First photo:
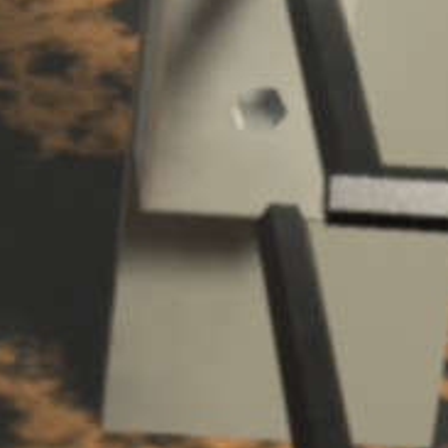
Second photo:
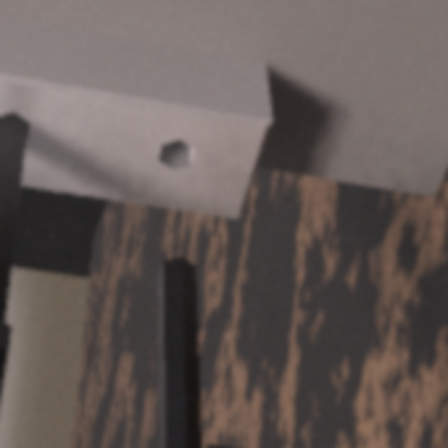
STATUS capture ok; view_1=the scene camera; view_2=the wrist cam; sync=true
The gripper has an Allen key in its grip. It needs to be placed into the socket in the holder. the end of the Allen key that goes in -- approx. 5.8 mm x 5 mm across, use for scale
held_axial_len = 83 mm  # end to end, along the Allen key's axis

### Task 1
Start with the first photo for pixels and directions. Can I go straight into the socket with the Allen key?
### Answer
Yes. It's lined up and straight, so push it straight in.
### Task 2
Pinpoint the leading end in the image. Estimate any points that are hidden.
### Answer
[280, 223]
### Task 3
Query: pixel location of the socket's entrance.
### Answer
[259, 110]
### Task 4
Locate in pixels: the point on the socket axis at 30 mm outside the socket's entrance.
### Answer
[282, 236]
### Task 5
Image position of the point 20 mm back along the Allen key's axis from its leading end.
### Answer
[298, 317]
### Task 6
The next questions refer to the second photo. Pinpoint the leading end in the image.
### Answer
[177, 268]
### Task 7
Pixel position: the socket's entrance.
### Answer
[176, 155]
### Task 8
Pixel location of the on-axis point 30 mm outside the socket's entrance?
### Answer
[179, 279]
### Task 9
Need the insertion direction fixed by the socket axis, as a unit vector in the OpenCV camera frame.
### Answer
[-0.03, -0.73, 0.68]
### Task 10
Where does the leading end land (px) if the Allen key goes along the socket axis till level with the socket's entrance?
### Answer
[175, 155]
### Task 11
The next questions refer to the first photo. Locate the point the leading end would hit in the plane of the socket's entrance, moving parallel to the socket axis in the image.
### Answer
[259, 108]
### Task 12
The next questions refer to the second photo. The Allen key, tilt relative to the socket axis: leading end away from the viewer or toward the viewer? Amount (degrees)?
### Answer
0°
